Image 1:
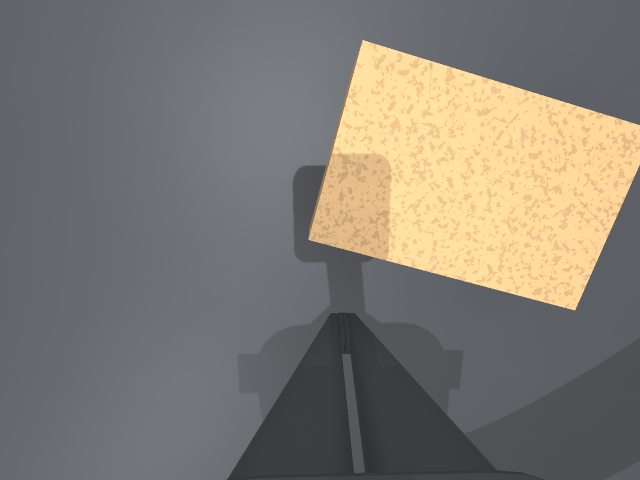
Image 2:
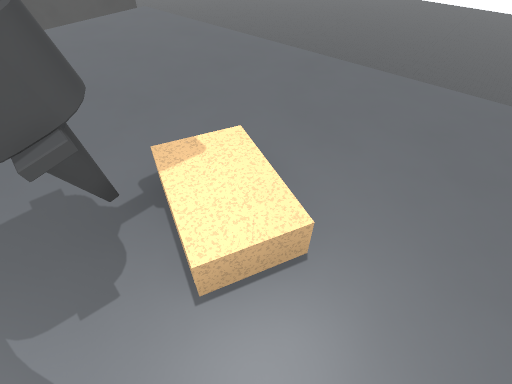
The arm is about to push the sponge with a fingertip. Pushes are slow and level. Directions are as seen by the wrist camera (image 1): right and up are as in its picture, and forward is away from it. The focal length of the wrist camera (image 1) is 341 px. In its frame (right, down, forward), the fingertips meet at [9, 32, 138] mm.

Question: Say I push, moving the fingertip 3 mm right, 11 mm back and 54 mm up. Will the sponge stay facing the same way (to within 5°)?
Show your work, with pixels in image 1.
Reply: The push goes from [342, 318] to [352, 180].
In image 1, it goes mostly up.
The center of mass is at [460, 184].
The push's line passes left of the center of mass.
Pushing up, left of the center of mass, turns it clockwise.
Answer: No

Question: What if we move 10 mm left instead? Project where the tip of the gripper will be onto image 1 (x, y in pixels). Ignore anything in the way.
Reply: [318, 318]

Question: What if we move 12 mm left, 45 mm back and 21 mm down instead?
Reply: [309, 430]

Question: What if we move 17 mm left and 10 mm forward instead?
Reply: [302, 313]
